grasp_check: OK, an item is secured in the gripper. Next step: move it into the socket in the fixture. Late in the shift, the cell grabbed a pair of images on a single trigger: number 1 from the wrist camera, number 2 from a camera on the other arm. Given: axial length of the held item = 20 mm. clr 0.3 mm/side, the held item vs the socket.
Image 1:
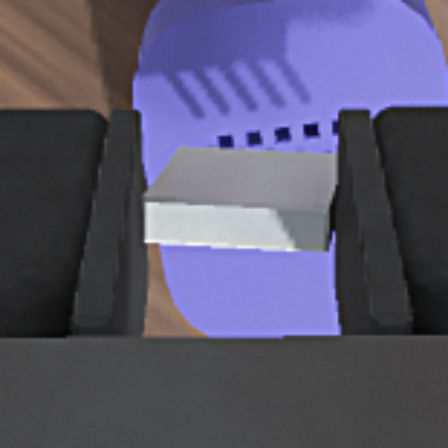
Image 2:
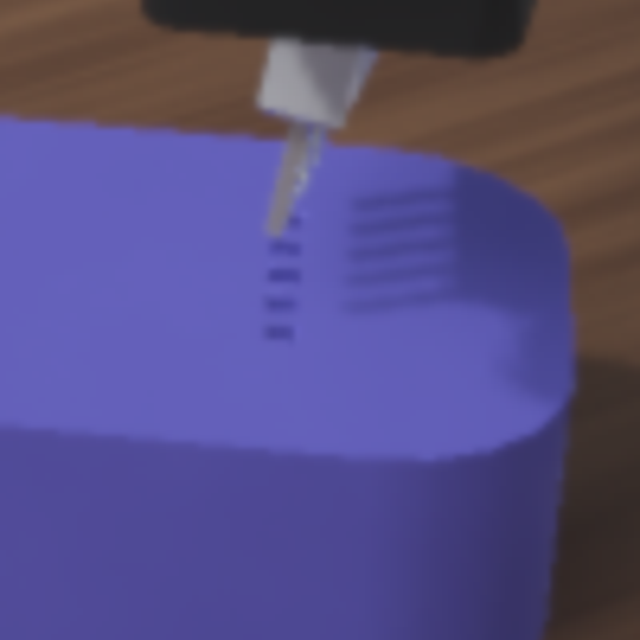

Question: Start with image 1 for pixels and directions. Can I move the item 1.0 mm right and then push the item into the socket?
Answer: No. Tilt the item's tail end 8° right and 8° farther from the camera, pivoting on its leading end. Twist it 8° counterclockwise, as seen from its tail end. Then make that move, and guide it straight in.
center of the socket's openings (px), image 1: (282, 134)
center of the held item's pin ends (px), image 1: (271, 151)
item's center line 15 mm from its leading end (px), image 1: (244, 205)
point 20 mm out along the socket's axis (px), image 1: (288, 238)
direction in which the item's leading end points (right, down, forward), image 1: [0.17, -0.31, 0.93]
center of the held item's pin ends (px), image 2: (293, 194)
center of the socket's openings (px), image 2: (286, 273)
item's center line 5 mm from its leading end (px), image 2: (319, 89)
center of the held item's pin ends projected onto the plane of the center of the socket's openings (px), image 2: (288, 262)
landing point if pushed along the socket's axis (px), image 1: (270, 136)

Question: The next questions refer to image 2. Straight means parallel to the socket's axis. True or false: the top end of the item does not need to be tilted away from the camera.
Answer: True

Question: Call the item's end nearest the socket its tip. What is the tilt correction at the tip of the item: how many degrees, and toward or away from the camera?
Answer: 8° away from the camera

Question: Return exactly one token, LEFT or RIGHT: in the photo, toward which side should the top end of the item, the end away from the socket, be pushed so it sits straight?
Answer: LEFT

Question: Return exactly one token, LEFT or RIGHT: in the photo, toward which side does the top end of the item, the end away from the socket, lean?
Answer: RIGHT
